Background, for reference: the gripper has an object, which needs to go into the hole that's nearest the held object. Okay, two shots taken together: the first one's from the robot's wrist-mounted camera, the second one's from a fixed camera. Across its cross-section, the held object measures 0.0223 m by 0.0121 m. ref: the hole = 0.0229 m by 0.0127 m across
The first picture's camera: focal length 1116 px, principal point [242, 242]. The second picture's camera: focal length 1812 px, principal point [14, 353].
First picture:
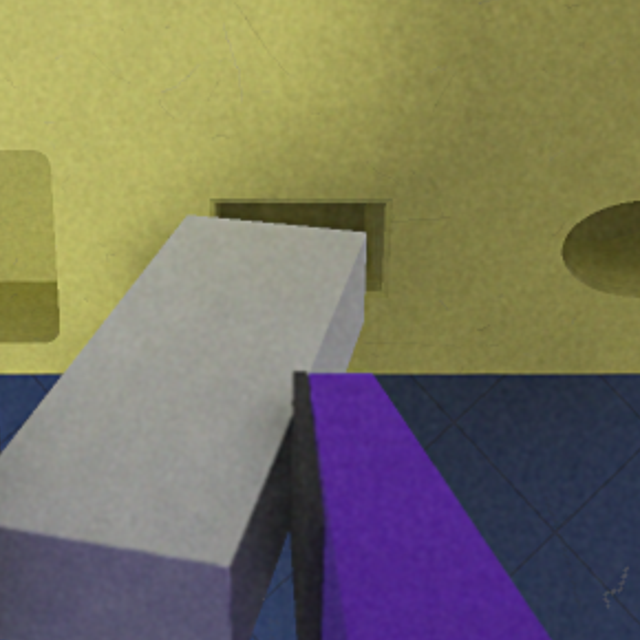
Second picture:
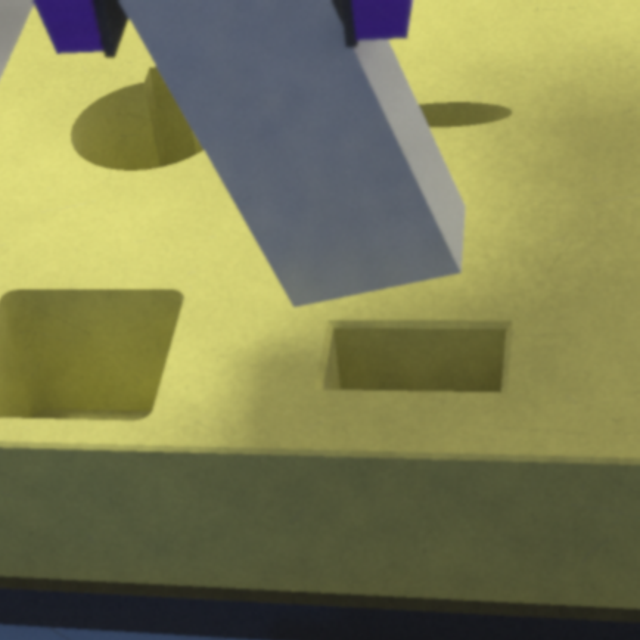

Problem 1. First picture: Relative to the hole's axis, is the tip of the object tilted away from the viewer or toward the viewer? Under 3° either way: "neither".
toward

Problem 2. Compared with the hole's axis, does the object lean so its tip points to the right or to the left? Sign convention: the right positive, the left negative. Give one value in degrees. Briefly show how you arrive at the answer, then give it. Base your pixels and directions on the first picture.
Tip at [275, 267]
50 mm back along its center line: [133, 526]
If it were straight, that would be at [293, 481]
The difference has a component of 167.3 px to the left
At about 12.08 px/mm, that's 167.3 / 12.08 = 13.8 mm
Its tail end leans asin(13.8 / 50) = 16° that way, so its tip points to the right
So: 16

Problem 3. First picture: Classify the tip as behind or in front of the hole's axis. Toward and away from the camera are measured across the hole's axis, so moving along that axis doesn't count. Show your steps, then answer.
The first picture: tip at [275, 267], hole at [300, 249]
The second picture: tip at [379, 258], hole at [414, 354]
Let g be the gap along the axis, d the offset away from the first picture's camera, and s the offset to the right in the first picture
s ≈ -3.4 mm
In the first picture it looks 1.8 mm out along the axis: 0.33 g + 0.94 d + 0.03 s = 1.8
In the second picture it looks 12.8 mm out along the axis: 0.76 g - 0.65 d - 0.01 s = 12.8
Solving: g = 14.2 mm, d = -3.0 mm
So: in front

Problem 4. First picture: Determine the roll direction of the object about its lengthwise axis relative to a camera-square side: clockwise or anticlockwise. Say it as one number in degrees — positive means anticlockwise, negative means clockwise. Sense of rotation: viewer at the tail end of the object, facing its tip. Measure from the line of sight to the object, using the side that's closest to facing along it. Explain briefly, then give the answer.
Across its tip, its midline runs from [189, 258] to [365, 277]
Square to the camera, that would run from [196, 224] to [355, 311]
So it's rolled about 26° anticlockwise
So: 26
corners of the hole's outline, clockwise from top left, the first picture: [215, 204], [386, 204], [382, 292], [216, 292]
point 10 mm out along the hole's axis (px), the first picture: [304, 275]
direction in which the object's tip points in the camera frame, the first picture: [0.27, -0.42, 0.87]
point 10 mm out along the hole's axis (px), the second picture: [409, 296]
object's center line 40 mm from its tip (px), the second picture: [258, 23]
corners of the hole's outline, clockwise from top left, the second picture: [332, 323], [506, 324], [501, 388], [321, 385]
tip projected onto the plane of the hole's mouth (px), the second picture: [387, 341]
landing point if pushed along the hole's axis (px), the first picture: [272, 231]
